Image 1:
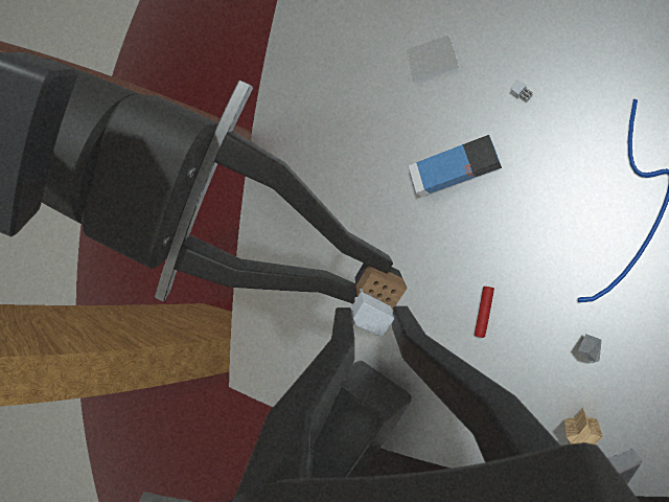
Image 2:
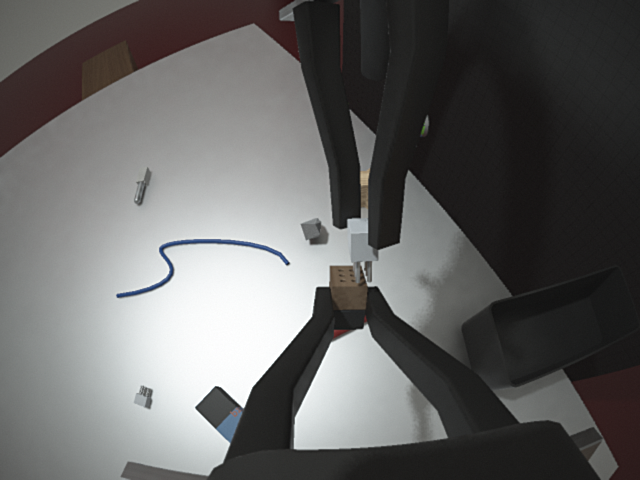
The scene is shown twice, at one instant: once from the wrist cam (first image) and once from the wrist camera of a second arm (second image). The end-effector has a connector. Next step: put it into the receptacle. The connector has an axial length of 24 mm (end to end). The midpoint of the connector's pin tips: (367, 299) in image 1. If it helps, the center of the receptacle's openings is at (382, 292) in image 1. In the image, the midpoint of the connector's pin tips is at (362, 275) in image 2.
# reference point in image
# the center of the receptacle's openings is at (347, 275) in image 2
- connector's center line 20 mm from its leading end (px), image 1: (372, 316)
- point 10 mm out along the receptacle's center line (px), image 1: (385, 301)
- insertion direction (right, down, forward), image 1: [0.00, -0.33, 0.94]
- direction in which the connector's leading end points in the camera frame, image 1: [-0.01, -0.27, 0.96]
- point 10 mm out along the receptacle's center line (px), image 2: (348, 255)
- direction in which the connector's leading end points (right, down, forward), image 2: [0.05, 0.92, 0.40]
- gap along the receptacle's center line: 2.6 mm
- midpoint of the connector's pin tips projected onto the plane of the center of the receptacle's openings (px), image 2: (361, 281)
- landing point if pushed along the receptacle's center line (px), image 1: (367, 296)
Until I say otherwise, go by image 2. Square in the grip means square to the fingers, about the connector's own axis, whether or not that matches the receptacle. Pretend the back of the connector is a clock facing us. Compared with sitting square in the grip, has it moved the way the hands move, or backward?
It has moved the way the hands move, 29.5°.
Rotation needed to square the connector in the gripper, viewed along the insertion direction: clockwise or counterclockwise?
Counterclockwise
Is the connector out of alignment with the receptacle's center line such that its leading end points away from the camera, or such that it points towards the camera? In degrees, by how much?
away, 2.0°
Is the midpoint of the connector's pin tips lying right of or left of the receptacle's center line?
right
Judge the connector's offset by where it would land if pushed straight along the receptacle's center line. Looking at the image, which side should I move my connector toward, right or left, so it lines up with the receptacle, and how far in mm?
Left, 6.5 mm
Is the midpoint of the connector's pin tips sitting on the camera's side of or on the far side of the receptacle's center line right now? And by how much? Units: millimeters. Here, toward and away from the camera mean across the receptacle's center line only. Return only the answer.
camera's side, 4.7 mm
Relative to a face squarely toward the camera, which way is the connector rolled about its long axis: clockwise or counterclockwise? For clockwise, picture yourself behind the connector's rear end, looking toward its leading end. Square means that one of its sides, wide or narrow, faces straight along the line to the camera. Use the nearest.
counterclockwise
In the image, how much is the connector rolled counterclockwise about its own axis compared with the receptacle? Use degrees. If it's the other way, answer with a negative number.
-1.1
